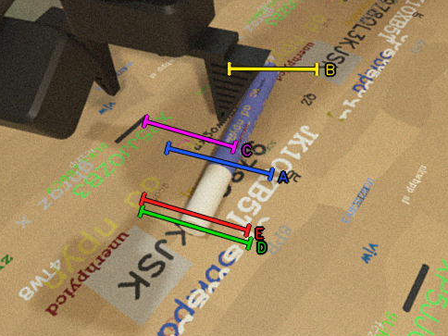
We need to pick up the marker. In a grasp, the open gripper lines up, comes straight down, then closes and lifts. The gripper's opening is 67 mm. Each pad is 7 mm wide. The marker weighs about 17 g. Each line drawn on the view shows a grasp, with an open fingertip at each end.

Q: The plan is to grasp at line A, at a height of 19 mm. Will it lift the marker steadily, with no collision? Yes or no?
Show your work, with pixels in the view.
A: Open fingertips: (167, 148) and (271, 174)
Way in: clear.
Between the pads: nothing. They close 3 mm short of it.
Answer: No
